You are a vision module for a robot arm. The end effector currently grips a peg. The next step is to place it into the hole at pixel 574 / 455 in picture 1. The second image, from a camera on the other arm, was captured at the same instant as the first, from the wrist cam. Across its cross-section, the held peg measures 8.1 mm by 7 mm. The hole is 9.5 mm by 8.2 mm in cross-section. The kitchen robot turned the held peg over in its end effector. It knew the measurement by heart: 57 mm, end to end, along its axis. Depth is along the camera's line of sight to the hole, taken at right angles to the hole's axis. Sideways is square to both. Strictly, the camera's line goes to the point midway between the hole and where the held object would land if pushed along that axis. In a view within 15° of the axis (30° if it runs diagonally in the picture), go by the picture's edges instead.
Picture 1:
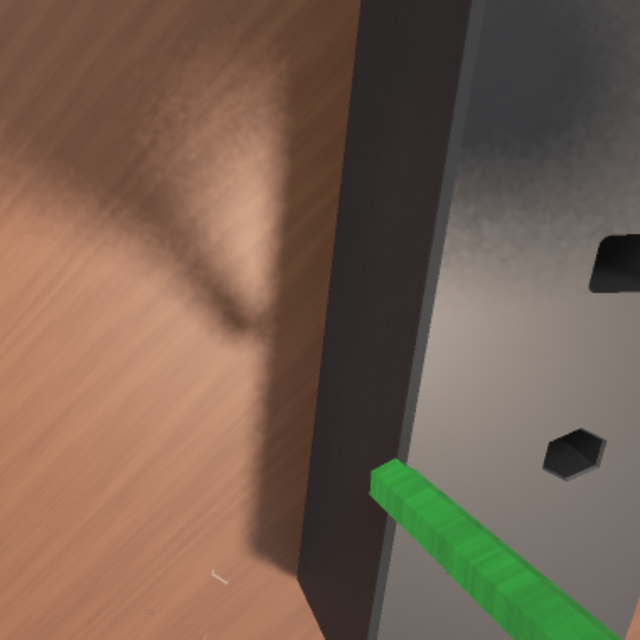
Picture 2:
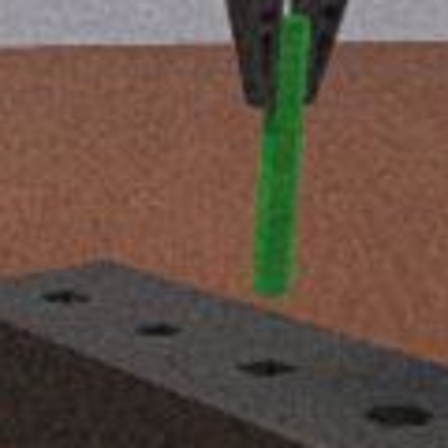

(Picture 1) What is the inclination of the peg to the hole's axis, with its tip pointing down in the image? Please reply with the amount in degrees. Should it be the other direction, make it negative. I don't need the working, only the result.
8

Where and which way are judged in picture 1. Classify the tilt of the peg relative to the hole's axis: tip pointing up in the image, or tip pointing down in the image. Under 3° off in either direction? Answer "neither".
Down

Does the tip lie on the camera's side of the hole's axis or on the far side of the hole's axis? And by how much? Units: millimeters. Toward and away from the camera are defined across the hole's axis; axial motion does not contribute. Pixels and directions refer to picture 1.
Camera's side, 19.0 mm
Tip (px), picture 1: x=393, y=482
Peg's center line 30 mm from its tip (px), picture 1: x=558, y=632
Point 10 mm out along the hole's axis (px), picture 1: x=631, y=500
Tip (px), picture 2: x=270, y=290
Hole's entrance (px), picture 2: x=159, y=329
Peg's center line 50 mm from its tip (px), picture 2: x=287, y=52
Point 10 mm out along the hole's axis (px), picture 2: x=158, y=278
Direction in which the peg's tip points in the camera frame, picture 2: [-0.03, 0.96, 0.27]
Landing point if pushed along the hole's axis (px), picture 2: x=271, y=303
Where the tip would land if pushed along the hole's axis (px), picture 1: x=383, y=470

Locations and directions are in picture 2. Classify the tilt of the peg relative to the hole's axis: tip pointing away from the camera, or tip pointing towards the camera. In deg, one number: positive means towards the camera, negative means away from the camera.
-9
